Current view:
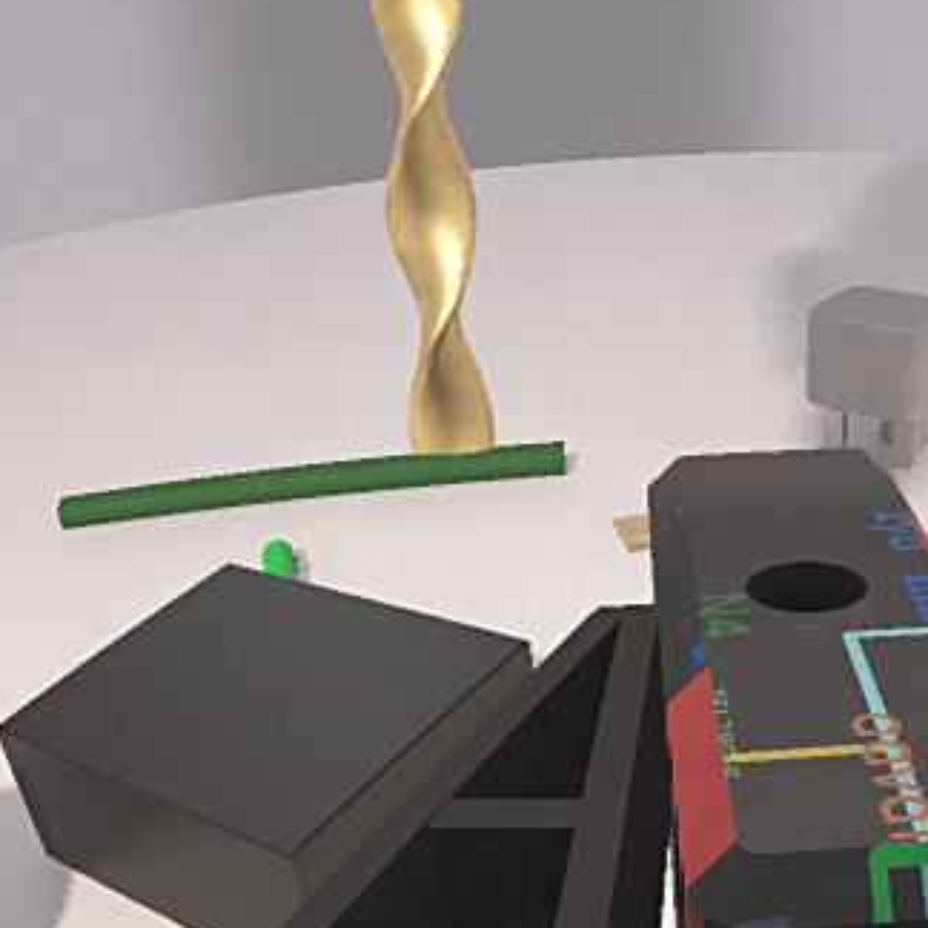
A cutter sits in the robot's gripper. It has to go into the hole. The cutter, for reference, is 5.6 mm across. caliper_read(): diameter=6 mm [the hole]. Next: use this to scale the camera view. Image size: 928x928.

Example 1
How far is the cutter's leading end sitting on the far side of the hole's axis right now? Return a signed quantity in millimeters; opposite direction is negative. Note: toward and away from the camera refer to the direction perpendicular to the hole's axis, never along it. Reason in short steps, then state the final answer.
Leading end at (453,448), hole at (806,586)
Gap along the axis ≈ 1.2 mm
Pushed straight in, it lands at (455,465)
Its miss has a component of 145.5 px away from the camera
Scale that way ≈ 6.42 px/mm
Offset = 145.5 / 6.42 = 22.7 mm
Answer: 22.7
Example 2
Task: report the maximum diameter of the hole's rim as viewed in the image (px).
122 px
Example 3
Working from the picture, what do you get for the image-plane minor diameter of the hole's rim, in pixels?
51 px
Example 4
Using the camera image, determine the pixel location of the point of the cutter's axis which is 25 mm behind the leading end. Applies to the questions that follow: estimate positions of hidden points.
(420,58)
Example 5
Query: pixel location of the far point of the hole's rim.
(796,562)
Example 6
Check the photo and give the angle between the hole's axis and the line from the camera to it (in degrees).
65°
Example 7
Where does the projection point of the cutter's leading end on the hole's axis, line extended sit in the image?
(806,564)
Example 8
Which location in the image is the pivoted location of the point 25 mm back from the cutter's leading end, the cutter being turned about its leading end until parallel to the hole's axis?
(415,58)
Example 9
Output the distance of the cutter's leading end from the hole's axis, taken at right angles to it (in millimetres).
29.5 mm
